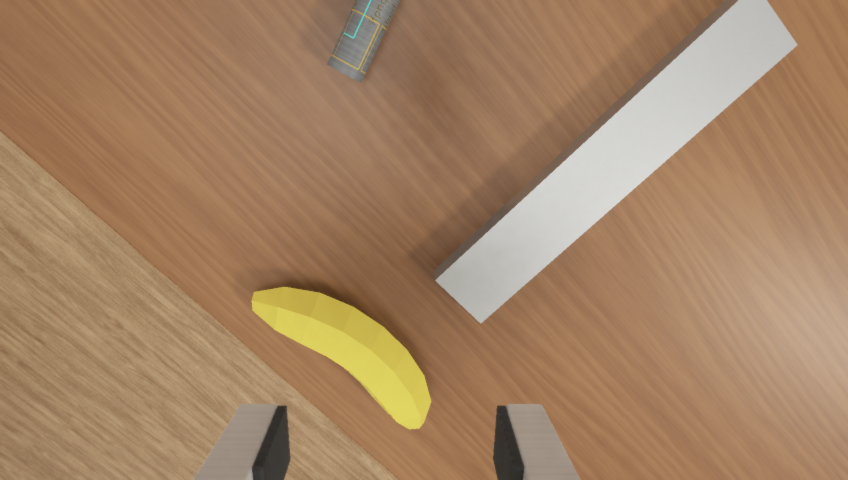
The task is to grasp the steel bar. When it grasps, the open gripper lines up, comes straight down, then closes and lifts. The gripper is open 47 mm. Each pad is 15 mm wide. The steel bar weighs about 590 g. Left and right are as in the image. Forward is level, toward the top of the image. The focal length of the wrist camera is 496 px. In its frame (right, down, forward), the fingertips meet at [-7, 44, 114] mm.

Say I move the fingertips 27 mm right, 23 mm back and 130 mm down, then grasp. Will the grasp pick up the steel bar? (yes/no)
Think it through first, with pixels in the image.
Open fingertips: [409, 295] and [503, 296]
Their height above the table: 5 mm
Way in: a finger hits the steel bar at [508, 289].
Answer: no

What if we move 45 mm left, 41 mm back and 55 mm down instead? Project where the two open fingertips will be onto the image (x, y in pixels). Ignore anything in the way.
[206, 430] and [339, 430]

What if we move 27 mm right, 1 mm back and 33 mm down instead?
[407, 358] and [566, 359]
